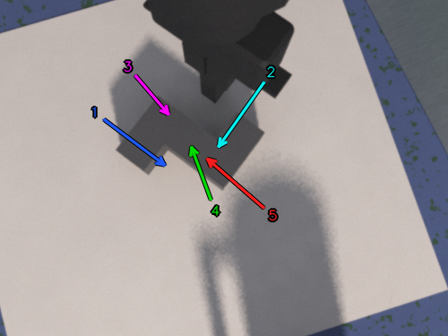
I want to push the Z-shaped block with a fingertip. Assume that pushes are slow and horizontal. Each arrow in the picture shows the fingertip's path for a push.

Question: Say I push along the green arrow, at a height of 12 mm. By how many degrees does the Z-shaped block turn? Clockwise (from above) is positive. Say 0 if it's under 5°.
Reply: -20
